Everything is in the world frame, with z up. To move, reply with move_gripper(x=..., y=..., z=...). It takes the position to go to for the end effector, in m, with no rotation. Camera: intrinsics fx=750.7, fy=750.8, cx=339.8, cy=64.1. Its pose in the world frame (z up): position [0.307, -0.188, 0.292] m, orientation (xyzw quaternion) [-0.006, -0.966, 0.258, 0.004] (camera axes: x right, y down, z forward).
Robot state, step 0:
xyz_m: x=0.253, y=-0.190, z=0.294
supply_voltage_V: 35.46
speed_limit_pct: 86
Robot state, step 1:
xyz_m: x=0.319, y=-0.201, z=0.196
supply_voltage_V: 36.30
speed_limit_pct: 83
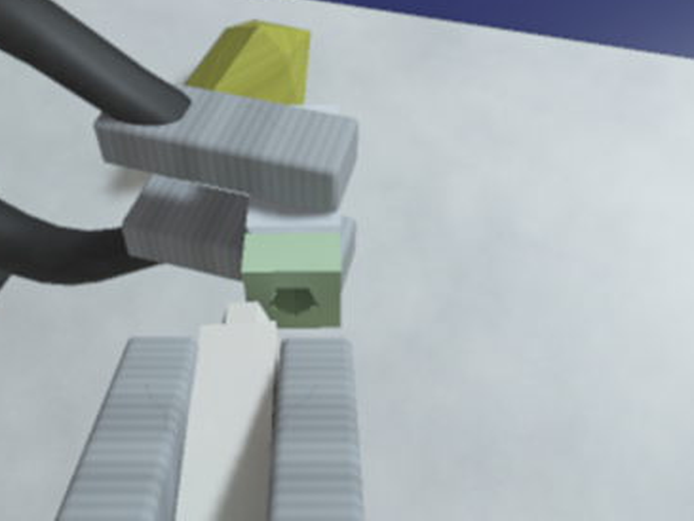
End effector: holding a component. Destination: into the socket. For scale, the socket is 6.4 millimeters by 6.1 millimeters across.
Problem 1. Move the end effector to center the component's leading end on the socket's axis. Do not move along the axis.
move_gripper(x=0.313, y=-0.201, z=0.196)
